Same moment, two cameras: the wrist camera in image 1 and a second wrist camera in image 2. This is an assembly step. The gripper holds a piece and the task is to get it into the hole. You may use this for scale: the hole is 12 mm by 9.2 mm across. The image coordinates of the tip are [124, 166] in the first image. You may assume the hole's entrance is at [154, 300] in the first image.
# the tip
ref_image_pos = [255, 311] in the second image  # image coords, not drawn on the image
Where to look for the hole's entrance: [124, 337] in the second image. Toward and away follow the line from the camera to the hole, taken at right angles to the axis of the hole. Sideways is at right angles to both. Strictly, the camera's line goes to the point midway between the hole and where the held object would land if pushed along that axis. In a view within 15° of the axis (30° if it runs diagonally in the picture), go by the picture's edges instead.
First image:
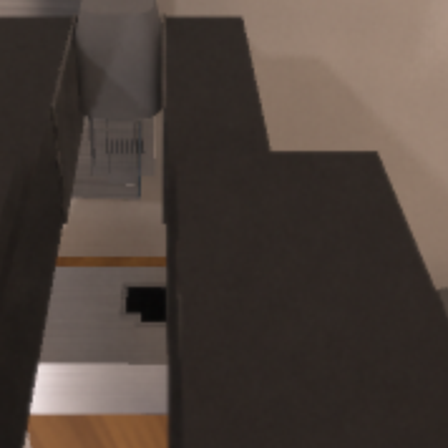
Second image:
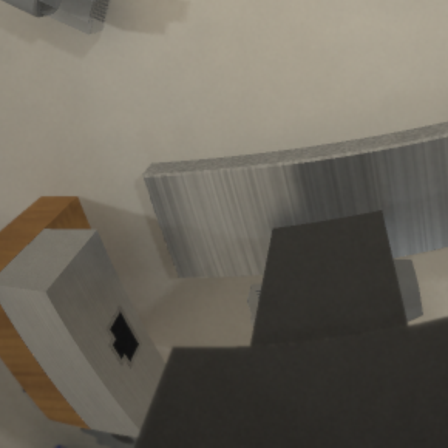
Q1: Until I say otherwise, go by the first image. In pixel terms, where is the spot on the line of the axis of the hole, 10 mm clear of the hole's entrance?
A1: [153, 267]
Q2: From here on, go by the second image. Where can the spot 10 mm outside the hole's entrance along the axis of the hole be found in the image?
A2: [161, 339]
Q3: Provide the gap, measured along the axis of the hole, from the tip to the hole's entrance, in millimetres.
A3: 34
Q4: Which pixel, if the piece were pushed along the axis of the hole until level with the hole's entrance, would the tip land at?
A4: [120, 312]
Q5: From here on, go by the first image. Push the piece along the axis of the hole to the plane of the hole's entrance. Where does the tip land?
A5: [129, 287]
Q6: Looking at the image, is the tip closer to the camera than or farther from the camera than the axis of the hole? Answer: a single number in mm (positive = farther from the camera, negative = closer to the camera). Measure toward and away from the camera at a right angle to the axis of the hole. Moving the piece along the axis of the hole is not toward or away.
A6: 4
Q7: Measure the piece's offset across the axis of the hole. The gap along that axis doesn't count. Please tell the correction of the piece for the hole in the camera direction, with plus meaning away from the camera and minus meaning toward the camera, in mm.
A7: -4 mm
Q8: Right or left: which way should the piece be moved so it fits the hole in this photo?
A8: right
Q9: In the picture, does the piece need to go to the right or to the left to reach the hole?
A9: It needs to go to the right.
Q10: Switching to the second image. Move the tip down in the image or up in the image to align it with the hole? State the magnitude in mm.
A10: 6 mm down
